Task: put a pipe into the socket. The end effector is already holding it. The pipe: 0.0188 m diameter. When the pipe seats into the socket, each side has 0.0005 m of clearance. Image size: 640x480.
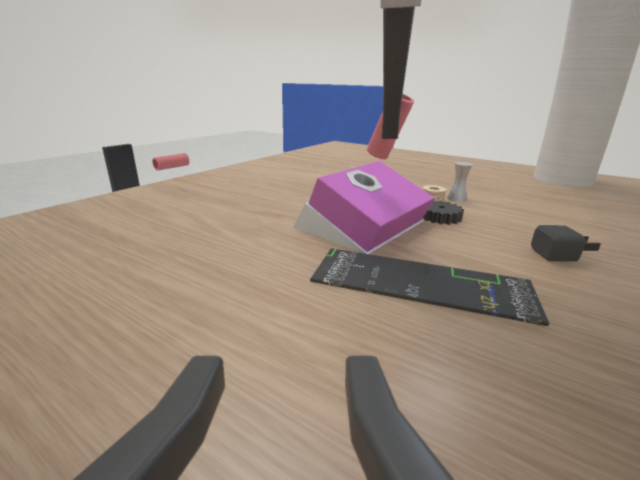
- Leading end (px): (377, 153)
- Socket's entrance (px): (364, 179)
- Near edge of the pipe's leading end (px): (375, 157)
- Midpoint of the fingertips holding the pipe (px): (389, 130)
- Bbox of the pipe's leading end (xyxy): [366, 147, 387, 159]
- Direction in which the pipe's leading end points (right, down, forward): [-0.31, 0.74, 0.60]
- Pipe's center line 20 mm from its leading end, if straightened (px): (387, 130)
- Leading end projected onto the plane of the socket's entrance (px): (365, 180)
